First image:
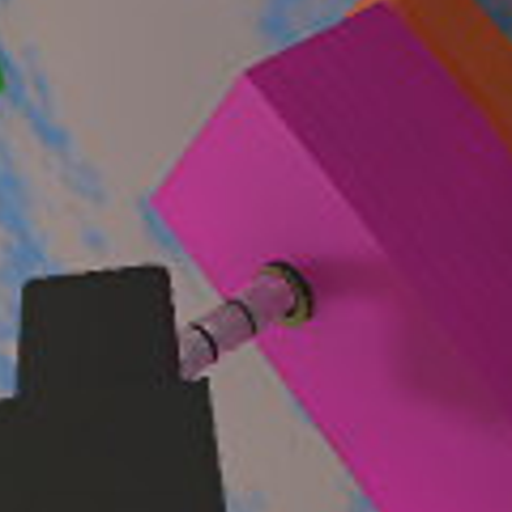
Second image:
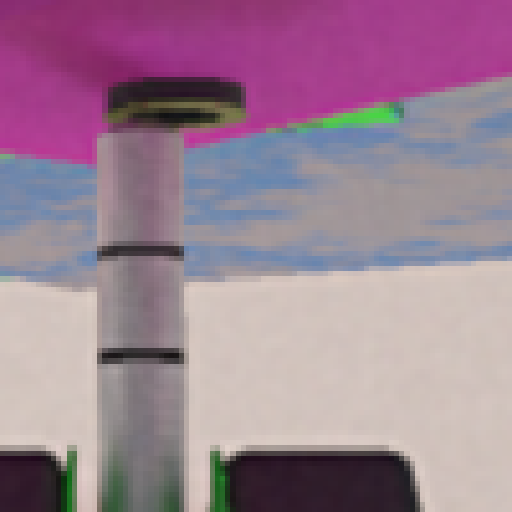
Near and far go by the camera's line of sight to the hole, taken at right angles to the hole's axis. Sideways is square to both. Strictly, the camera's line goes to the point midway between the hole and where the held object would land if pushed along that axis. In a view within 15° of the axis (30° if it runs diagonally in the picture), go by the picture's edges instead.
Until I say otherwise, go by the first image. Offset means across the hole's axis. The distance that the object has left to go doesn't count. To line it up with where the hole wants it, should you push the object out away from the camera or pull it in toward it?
Push out

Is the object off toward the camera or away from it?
toward
